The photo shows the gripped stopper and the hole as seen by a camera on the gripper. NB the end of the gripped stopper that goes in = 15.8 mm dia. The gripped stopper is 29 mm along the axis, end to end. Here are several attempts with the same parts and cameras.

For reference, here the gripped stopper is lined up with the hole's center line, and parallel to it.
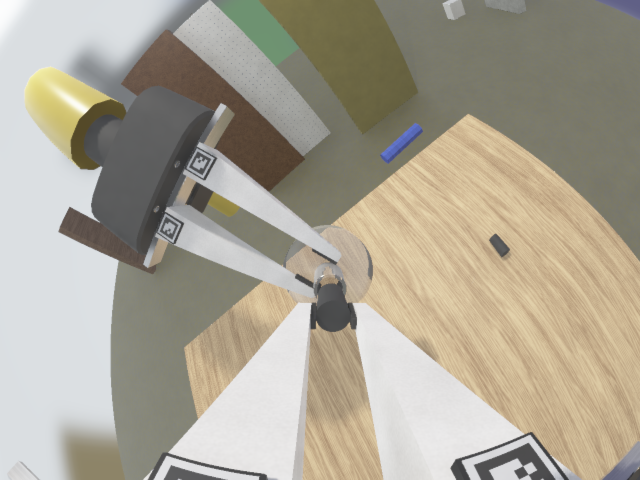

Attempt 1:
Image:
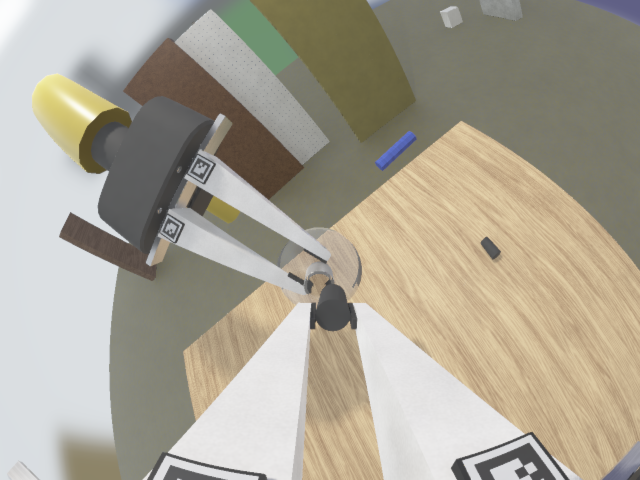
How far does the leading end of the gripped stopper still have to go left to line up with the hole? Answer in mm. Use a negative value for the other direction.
7.9
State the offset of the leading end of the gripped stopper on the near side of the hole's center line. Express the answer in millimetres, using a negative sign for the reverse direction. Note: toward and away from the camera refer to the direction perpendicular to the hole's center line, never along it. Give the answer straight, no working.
-0.7
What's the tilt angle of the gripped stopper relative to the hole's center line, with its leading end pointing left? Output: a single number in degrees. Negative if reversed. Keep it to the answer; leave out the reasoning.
-3
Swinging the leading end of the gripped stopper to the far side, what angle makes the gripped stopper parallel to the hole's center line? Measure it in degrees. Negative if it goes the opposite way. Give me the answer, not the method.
0
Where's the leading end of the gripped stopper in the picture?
(332, 296)
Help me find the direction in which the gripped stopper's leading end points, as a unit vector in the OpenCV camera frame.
[0.06, -0.14, 0.99]

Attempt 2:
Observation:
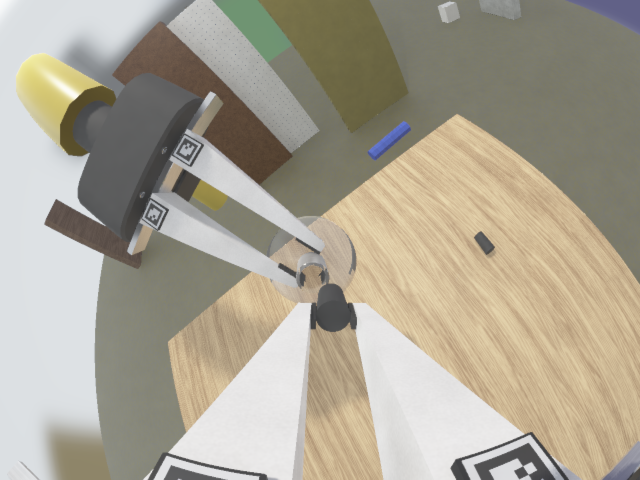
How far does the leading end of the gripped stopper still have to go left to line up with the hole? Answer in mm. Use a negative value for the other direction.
8.8
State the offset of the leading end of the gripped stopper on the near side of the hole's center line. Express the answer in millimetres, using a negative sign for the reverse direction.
-8.5
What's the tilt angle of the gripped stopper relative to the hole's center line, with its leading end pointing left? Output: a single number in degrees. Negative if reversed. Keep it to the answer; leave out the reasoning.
-3
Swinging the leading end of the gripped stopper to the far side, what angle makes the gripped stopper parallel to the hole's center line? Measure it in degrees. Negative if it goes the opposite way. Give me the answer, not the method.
-1
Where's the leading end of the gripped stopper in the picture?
(330, 295)
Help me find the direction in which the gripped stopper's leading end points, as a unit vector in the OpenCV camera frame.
[0.01, -0.18, 0.98]
